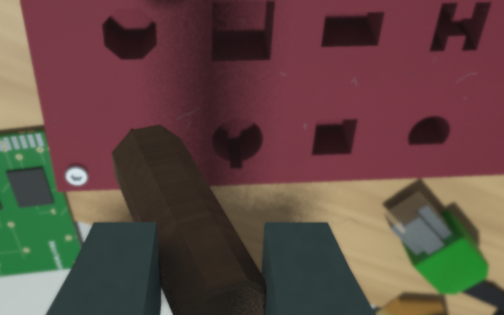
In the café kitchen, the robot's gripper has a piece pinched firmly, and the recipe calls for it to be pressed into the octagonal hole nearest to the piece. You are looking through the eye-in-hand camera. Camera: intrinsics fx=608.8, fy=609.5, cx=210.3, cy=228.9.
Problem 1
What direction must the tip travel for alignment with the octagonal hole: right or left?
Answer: left
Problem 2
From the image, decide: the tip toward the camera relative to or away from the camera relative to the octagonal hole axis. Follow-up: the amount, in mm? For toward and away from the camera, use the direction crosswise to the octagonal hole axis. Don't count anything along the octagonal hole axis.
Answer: toward, 1 mm
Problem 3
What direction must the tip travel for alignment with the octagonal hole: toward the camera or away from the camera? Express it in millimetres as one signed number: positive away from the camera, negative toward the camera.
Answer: 1
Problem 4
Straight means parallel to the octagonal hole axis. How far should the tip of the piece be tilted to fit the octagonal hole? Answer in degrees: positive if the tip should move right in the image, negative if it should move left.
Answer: +16°
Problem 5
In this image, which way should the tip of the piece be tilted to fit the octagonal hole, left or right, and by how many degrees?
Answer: Right, 16 degrees
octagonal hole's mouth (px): [129, 34]
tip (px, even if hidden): [146, 155]
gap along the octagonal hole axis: 45 mm
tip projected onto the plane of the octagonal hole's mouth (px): [147, 30]
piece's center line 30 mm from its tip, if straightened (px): [145, 309]
